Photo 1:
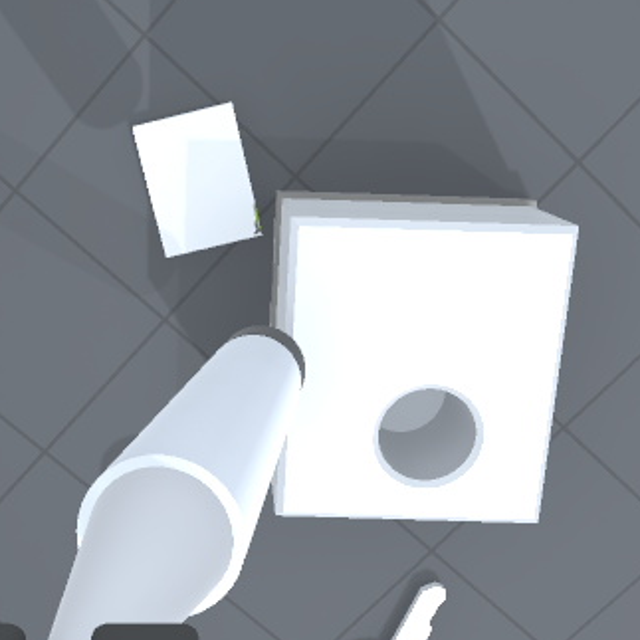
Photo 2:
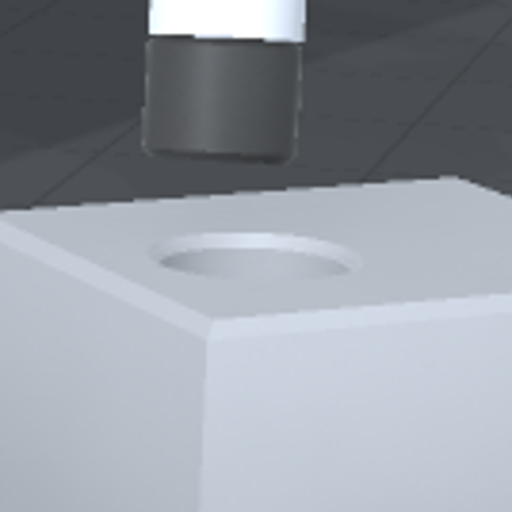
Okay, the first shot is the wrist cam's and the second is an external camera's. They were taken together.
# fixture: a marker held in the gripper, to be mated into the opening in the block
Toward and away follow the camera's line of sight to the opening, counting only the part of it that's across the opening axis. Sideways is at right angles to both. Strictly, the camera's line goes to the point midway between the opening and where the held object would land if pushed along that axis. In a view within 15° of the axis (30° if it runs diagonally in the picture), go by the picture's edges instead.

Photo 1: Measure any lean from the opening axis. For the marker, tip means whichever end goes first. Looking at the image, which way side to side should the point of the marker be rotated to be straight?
Left
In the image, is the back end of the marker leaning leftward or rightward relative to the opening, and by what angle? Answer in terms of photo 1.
Leftward, 5°
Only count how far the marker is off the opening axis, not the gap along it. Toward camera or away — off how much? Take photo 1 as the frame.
28.5 mm toward the camera.
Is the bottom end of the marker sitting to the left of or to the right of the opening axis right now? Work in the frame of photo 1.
left
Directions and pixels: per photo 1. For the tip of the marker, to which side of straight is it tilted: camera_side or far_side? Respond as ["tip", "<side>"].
["tip", "far_side"]
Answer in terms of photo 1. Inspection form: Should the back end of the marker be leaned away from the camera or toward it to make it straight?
The back end should be leaned 9° away from the camera.
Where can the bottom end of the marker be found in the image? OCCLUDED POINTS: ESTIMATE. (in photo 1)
(261, 368)
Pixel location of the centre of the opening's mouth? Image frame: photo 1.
(428, 437)
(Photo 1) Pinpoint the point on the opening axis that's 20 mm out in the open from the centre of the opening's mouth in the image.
(448, 473)
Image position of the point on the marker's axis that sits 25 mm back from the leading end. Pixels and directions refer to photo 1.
(247, 392)
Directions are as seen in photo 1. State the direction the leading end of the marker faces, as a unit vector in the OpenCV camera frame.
[0.14, -0.18, 0.97]
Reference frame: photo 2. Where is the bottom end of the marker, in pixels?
(218, 160)
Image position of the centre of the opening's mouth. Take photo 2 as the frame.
(254, 256)
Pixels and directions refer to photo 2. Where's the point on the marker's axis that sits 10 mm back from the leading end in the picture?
(223, 75)
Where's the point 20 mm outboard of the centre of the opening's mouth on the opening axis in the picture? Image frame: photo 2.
(263, 74)
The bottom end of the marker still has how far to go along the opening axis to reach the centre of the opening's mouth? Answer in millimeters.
2.8 mm
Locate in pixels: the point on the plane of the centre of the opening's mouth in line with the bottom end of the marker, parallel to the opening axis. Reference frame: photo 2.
(217, 183)
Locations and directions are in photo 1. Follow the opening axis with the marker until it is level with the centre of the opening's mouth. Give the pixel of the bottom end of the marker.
(261, 364)
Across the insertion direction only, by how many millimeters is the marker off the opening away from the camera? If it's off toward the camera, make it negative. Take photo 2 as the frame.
+39.7 mm
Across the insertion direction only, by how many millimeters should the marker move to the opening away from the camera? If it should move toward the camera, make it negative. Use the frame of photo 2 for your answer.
-39.7 mm
